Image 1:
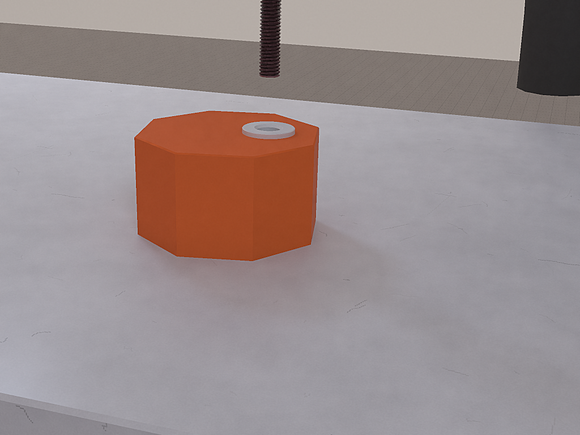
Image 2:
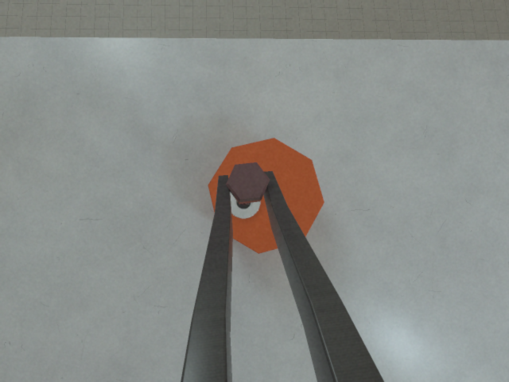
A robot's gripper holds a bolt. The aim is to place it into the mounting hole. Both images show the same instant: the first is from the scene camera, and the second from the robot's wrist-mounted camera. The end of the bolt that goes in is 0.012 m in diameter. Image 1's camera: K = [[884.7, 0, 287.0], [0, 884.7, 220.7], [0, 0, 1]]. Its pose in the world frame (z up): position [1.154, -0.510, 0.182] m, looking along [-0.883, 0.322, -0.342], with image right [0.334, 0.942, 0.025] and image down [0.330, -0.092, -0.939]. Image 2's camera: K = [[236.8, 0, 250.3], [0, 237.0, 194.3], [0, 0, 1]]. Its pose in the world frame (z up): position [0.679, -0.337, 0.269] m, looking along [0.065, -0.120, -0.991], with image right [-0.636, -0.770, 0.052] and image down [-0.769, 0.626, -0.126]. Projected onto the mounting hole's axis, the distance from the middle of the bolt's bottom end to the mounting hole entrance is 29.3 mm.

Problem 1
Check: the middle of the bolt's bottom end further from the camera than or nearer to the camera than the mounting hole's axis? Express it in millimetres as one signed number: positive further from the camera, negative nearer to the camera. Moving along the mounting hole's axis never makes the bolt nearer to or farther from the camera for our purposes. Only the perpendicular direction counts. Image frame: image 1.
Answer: 0.1
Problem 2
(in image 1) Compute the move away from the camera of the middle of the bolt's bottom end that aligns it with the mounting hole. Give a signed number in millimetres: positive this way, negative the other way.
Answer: -0.1
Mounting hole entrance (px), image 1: [268, 127]
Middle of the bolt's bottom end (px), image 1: [269, 75]
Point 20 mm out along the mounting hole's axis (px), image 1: [269, 92]
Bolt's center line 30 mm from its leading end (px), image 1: [270, 20]
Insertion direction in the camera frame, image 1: [-0.02, 0.94, 0.34]
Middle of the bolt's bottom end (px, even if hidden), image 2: [244, 197]
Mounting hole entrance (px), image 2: [243, 201]
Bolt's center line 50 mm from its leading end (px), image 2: [246, 187]
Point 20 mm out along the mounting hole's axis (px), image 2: [244, 198]
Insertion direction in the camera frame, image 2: [-0.05, 0.13, 0.99]
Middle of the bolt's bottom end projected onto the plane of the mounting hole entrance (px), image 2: [243, 201]
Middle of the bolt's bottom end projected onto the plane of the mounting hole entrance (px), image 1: [268, 127]
